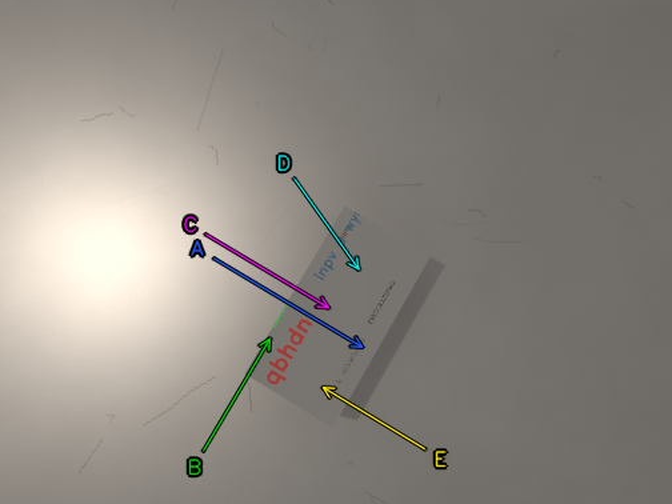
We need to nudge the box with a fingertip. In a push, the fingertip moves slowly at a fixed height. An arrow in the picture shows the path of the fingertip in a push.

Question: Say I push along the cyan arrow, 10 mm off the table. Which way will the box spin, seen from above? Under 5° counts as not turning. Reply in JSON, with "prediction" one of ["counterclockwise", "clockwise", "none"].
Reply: {"prediction": "clockwise"}
